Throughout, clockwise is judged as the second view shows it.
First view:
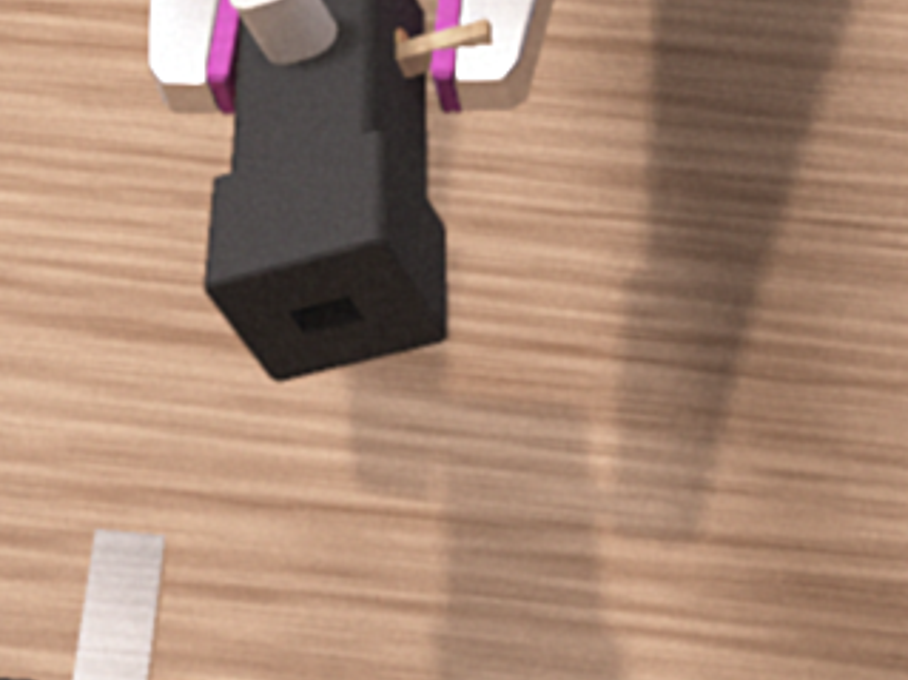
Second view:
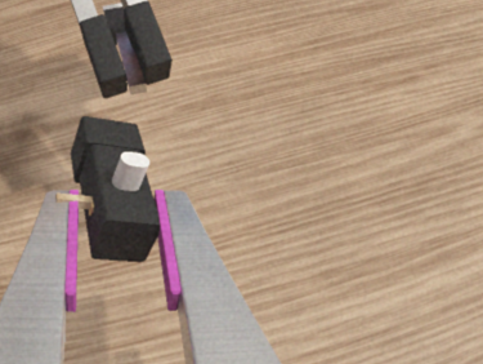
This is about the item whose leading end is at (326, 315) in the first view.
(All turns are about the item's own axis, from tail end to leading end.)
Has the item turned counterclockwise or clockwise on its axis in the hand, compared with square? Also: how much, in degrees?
clockwise, 15°
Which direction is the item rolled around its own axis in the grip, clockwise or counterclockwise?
clockwise
